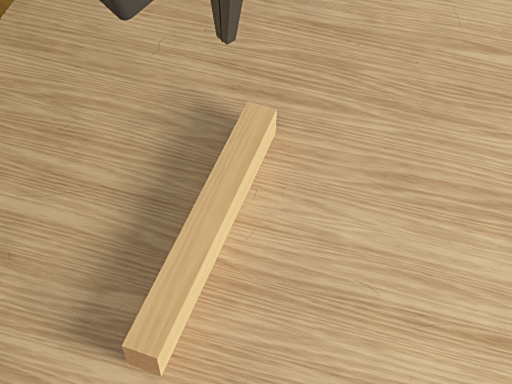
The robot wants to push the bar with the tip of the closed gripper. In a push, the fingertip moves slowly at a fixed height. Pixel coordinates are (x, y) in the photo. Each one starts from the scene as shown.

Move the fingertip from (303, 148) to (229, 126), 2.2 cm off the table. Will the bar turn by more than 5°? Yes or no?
Yes

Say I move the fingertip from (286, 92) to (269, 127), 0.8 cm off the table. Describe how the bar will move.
It slides along with almost no turn.

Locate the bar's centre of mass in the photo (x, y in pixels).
(208, 225)

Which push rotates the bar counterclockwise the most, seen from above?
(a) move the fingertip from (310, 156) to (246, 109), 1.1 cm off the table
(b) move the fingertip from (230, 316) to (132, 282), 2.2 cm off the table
(a)
